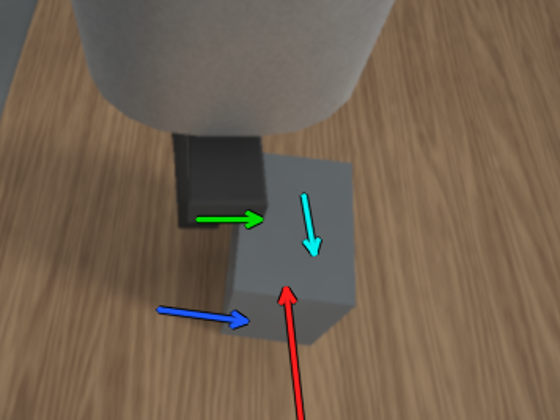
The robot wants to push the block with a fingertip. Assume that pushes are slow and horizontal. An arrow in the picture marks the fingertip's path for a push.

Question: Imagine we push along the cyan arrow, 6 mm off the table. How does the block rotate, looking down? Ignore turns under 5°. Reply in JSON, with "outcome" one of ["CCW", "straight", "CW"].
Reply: {"outcome": "CW"}
